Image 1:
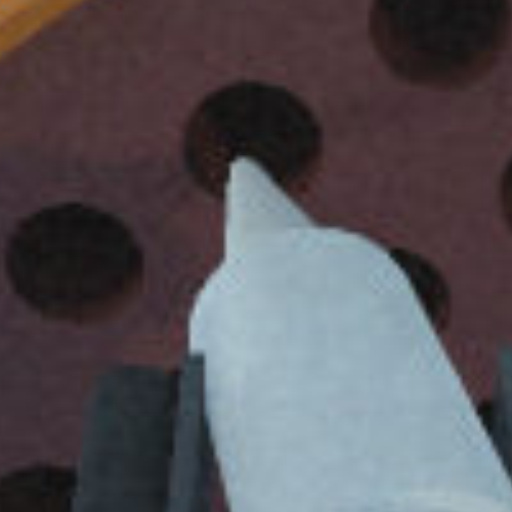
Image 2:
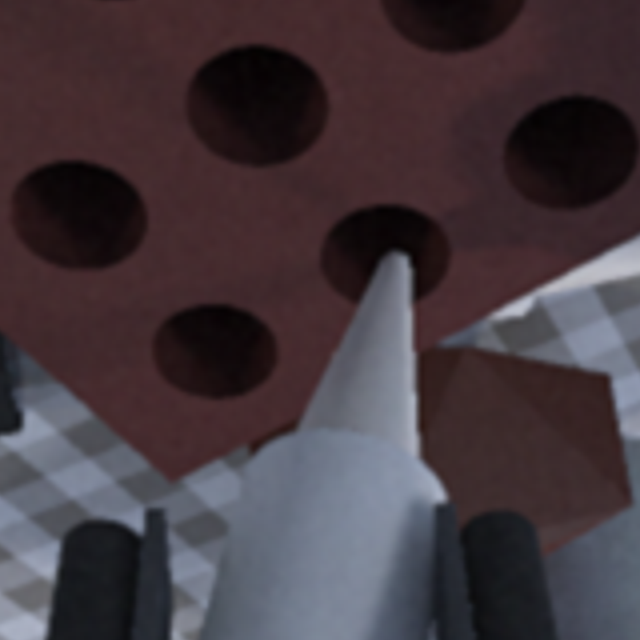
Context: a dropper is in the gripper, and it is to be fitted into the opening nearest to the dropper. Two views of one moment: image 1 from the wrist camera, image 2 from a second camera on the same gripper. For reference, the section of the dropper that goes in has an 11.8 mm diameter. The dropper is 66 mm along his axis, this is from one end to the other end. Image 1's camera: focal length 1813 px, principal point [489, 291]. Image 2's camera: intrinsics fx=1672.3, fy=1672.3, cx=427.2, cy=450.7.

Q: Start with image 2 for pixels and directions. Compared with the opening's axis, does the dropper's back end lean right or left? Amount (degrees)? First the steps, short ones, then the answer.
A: Leading end at [395, 263]
30 mm back along its center line: [345, 500]
If it were straight, that would be at [416, 497]
The difference has a component of 71.5 px left
At about 12.65 px/mm, that's 71.5 / 12.65 = 5.7 mm
Its back end leans asin(5.7 / 30) = 11° that way, so its leading end points right
=> left, 11°

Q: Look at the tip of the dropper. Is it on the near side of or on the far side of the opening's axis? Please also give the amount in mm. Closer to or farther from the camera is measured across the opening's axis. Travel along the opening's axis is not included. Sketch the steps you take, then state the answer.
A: Image 2: leading end at [395, 263], opening at [385, 257]
Image 1: leading end at [243, 170], opening at [253, 146]
Let g be the gap along the axis, d the offset away from image 2's camera, and s the offset to the right in image 2
s ≈ 0.9 mm
In image 2 it looks 0.6 mm out along the axis: 0.61 g + 0.79 d = 0.6
In image 1 it looks 2.2 mm out along the axis: 0.4 g - 0.89 d + 0.2 s = 2.2
Solving: g = 2.5 mm, d = -1.2 mm
=> near side, 1.2 mm

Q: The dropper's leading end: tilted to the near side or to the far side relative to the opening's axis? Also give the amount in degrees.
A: 0°

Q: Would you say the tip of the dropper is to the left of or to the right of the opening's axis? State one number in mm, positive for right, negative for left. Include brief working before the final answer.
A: Leading end at [395, 263], opening at [385, 257]
Gap along the axis ≈ 2.4 mm
Pushed straight in, it lands at [394, 247]
Its miss has a component of 9.8 px right
Scale that way ≈ 10.76 px/mm
Offset = 9.8 / 10.76 = 0.9 mm
=> 0.9
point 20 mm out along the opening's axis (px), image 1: [243, 249]
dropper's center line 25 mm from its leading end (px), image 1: [292, 298]
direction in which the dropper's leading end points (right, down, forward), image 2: [0.12, -0.71, 0.70]
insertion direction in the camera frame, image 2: [-0.07, -0.70, 0.71]
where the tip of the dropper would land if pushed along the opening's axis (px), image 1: [244, 159]

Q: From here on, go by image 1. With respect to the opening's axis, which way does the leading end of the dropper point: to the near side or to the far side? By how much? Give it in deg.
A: far side, 3°

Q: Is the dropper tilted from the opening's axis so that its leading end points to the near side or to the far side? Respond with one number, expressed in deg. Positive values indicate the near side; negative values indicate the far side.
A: -3
